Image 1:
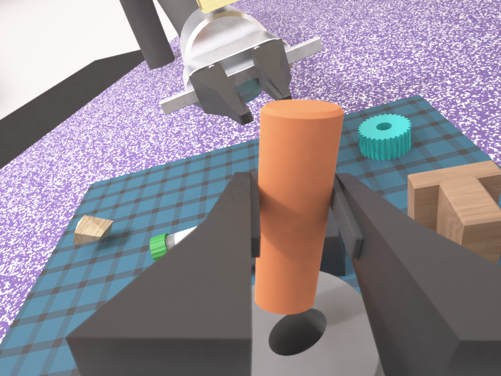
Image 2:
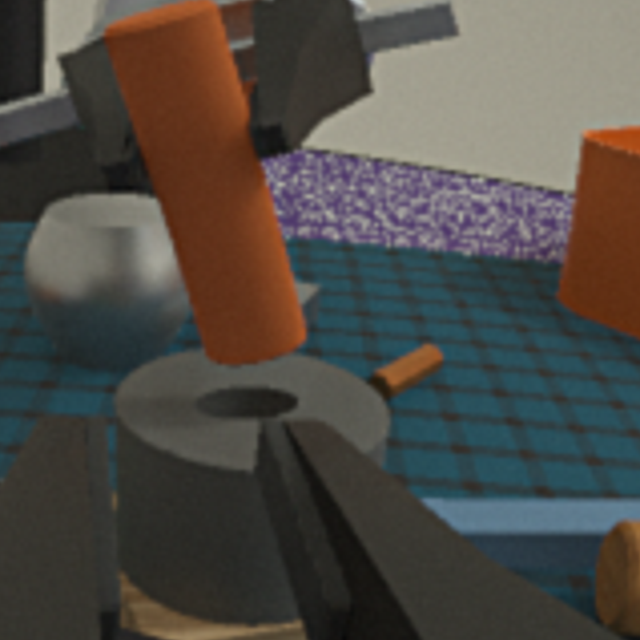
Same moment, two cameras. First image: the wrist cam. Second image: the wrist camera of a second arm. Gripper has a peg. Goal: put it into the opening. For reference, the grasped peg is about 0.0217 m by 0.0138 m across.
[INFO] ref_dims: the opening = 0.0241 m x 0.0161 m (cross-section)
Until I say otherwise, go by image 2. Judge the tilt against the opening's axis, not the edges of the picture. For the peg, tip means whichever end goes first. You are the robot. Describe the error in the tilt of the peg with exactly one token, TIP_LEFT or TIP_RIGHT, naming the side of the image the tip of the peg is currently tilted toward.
TIP_RIGHT

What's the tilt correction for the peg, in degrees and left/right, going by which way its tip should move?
17° left

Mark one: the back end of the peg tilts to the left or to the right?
left

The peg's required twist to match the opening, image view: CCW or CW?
CCW

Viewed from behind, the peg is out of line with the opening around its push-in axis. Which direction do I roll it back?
Counterclockwise

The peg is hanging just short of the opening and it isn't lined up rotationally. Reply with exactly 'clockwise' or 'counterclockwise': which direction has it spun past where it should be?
clockwise

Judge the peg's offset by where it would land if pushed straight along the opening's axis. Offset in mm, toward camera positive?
4.0 mm

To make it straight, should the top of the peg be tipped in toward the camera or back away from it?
It should be tipped 7 degrees back away from the camera.

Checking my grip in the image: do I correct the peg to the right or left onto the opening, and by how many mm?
Left, 1.5 mm

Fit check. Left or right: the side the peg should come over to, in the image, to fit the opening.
Left
